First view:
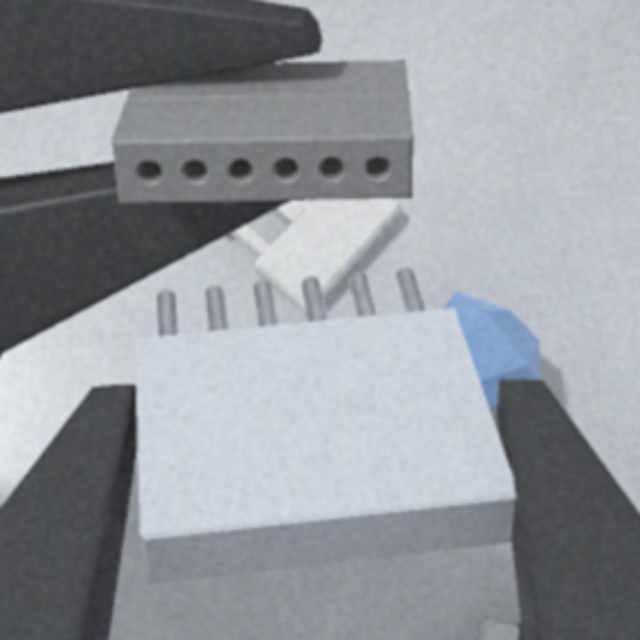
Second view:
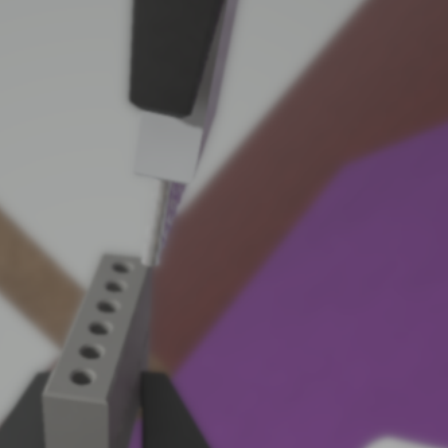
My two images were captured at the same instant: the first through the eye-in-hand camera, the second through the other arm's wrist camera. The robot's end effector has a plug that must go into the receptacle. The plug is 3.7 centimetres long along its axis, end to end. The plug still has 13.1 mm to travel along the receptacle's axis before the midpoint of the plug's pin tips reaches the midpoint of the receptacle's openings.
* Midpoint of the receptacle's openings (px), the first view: (263, 170)
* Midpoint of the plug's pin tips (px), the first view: (286, 286)
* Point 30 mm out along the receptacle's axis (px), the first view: (245, 313)
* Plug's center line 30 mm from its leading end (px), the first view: (322, 486)
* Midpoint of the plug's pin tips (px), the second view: (165, 222)
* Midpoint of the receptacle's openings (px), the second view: (104, 316)
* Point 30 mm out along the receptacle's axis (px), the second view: (103, 87)
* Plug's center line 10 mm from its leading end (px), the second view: (180, 141)
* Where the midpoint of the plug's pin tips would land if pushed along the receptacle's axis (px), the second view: (161, 311)
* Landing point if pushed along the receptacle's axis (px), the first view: (291, 227)

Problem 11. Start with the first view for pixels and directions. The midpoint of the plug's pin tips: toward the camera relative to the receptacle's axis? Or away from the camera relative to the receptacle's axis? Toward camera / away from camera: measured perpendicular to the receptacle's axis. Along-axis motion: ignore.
Away

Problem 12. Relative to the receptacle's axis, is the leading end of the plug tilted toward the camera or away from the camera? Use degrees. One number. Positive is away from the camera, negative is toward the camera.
-5

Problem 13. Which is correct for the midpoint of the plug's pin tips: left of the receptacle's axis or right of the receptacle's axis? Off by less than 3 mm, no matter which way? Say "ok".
Right

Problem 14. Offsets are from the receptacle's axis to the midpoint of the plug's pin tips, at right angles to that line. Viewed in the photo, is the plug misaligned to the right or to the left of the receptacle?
Right

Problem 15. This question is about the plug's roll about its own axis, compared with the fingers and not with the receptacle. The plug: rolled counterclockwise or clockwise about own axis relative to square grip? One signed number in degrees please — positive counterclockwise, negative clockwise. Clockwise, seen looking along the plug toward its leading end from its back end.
0

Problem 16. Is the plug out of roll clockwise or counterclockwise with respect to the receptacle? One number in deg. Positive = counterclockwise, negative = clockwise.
0

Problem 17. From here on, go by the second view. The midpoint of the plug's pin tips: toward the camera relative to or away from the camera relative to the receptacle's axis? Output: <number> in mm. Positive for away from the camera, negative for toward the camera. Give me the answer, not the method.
+2

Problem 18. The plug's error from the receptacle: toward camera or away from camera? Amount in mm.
Away from camera, 2 mm.
